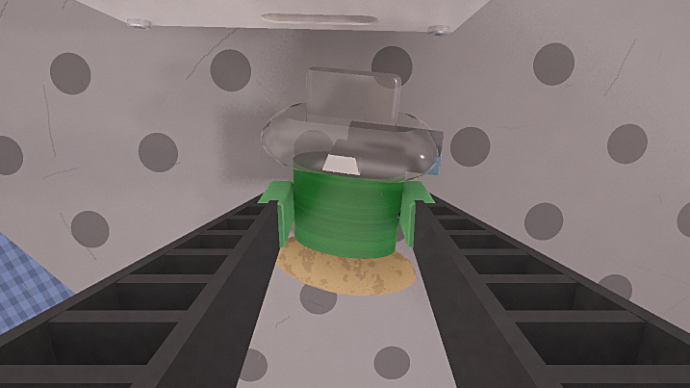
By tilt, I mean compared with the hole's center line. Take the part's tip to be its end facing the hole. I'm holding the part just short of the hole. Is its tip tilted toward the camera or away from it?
Toward the camera.
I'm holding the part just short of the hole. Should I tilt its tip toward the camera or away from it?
Away from the camera.
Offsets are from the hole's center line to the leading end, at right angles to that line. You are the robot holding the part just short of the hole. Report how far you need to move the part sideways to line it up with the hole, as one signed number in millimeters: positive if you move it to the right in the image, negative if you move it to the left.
-10.1 mm
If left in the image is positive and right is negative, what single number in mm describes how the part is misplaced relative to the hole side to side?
-10.1 mm
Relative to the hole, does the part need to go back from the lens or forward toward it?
Forward toward the lens, 4.7 mm.
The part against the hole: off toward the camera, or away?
away
